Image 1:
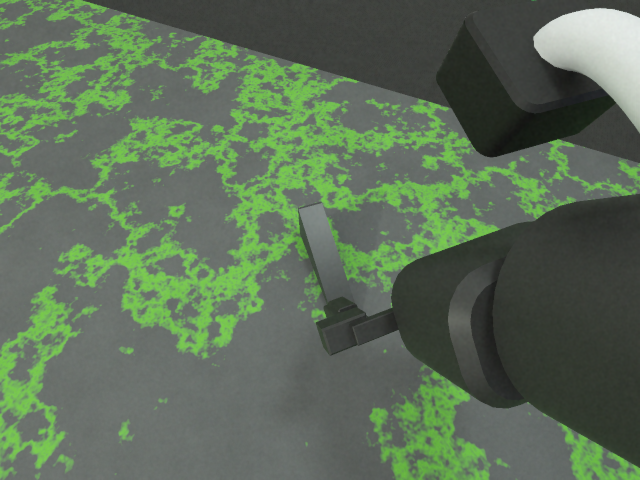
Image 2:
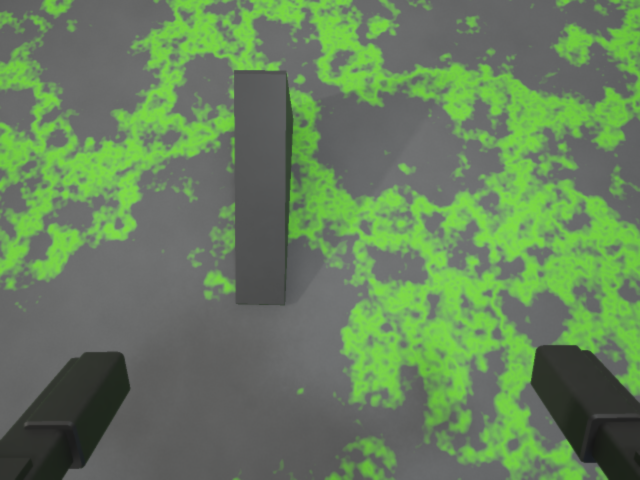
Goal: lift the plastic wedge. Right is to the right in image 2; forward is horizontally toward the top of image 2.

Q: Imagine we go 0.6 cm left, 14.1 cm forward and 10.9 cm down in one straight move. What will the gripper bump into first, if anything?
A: The table
